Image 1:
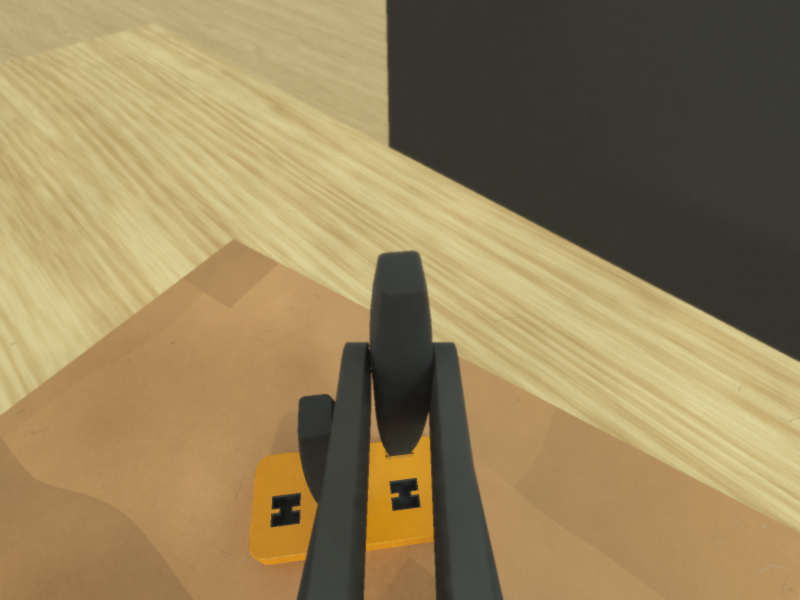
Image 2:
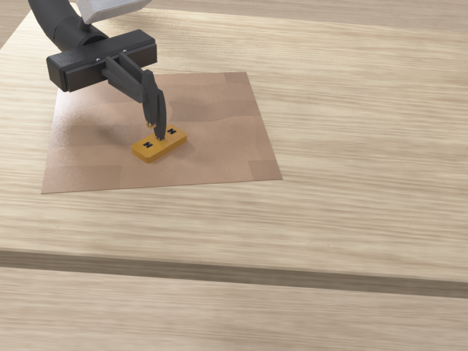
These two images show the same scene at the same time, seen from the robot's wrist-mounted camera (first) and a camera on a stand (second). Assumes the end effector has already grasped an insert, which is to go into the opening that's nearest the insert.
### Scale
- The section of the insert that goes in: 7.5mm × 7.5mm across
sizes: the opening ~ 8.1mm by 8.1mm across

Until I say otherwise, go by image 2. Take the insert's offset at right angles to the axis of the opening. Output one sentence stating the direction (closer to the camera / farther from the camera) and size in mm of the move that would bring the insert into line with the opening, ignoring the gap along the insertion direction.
Move it 3.2 mm farther from the camera.
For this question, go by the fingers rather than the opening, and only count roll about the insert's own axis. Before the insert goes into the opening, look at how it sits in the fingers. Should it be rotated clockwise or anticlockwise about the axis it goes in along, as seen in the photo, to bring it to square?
It should be rotated clockwise.
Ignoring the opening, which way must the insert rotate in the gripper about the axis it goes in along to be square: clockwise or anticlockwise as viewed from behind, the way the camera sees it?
clockwise
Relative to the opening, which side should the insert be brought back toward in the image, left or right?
Left
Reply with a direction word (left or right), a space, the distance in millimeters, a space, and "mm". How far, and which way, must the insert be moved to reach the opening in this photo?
left 4.6 mm
